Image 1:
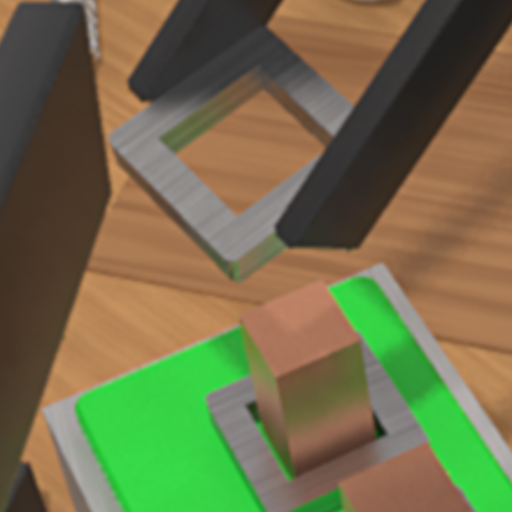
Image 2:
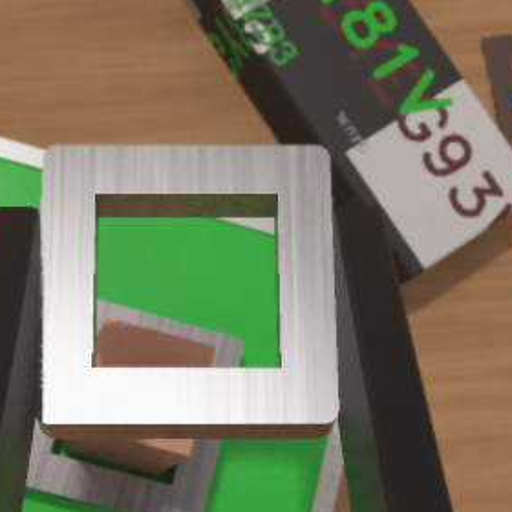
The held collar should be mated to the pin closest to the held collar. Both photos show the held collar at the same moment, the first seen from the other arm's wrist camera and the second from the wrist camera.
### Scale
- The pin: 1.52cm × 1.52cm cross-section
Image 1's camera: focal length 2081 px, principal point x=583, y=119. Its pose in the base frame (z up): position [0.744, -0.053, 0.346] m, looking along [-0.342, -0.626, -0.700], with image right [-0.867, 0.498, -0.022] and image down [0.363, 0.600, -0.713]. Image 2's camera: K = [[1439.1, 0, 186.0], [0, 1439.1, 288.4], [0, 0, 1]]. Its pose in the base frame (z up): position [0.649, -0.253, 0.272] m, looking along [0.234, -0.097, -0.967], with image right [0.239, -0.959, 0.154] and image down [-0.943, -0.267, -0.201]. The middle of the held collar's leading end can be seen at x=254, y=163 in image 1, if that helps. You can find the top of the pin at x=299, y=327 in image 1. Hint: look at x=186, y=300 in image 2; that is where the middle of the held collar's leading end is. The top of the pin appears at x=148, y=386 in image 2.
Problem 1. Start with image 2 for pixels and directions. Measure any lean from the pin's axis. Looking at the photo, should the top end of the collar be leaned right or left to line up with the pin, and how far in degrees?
Right, 9°

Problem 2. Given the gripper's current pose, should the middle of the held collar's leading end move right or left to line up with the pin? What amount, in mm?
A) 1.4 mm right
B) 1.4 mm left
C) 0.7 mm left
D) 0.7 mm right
A

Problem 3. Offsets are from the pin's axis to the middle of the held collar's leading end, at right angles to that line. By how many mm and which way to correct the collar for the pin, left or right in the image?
1.4 mm right

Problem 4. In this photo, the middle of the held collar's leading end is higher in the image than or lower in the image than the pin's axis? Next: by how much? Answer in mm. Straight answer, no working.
Higher, 3.3 mm

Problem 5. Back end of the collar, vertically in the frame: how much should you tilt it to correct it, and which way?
8°, down

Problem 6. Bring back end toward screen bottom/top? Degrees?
Toward screen bottom, 8°

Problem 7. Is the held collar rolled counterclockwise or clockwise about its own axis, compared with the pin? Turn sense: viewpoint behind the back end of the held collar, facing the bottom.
Counterclockwise

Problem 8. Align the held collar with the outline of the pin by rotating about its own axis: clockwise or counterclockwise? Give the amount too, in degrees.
Clockwise, 13°
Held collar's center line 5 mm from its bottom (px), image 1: x=249, y=144
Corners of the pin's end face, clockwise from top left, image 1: x=238, y=315, x=321, y=279, x=361, y=339, x=275, y=377
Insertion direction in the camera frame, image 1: [0.02, 0.71, 0.70]
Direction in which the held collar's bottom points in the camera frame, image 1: [0.01, 0.56, 0.83]
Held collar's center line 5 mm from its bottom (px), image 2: x=186, y=284
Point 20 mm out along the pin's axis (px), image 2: x=169, y=363
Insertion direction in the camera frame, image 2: [-0.15, 0.20, 0.97]
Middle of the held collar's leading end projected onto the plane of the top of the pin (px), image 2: x=138, y=361
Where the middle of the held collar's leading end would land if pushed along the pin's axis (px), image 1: x=288, y=343
